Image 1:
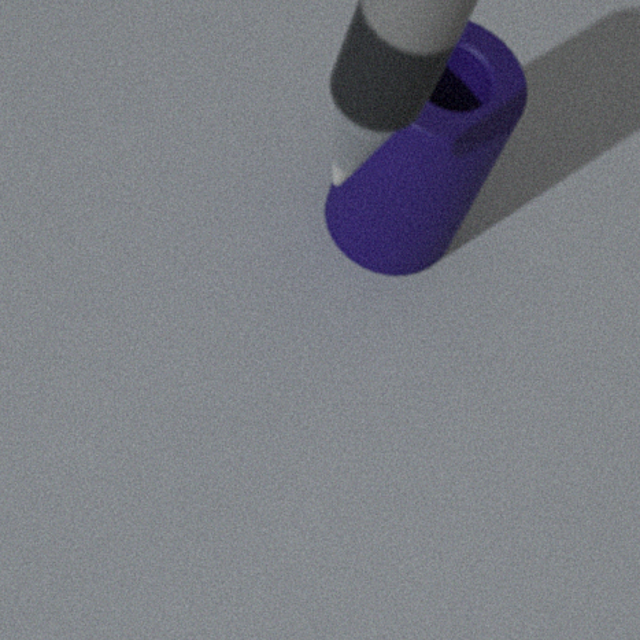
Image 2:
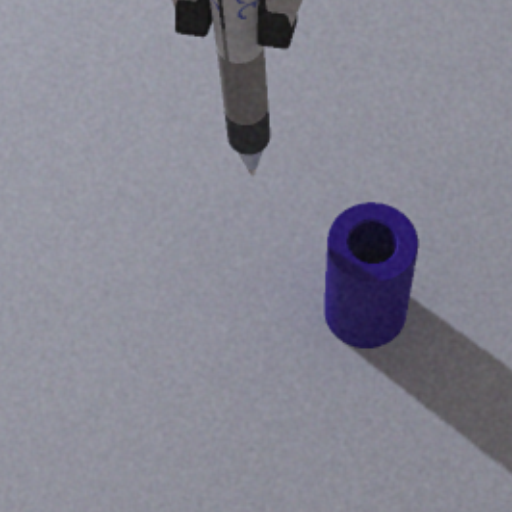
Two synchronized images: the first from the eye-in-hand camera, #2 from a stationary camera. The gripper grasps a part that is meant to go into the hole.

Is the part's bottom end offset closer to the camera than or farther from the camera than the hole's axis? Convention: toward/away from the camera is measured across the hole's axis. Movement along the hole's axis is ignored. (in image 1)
Closer
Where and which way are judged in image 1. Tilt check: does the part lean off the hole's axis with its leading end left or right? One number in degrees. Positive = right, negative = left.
-3
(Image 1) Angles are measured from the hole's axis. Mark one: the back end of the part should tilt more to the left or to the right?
left
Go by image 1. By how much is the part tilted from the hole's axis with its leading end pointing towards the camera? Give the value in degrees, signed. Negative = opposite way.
-1
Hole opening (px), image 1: (453, 75)
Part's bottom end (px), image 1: (337, 181)
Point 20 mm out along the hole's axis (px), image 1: (484, 5)
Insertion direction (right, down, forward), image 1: [-0.32, 0.46, 0.83]
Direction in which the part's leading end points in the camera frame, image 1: [-0.36, 0.43, 0.83]
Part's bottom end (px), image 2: (252, 174)
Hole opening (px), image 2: (372, 241)
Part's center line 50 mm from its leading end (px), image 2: (244, 93)
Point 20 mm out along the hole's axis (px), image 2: (376, 211)
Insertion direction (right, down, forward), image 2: [0.03, 0.49, 0.87]
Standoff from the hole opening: 14.1 mm
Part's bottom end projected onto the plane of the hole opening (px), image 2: (253, 195)
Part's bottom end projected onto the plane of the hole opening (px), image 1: (321, 226)
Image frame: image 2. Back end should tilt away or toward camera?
away
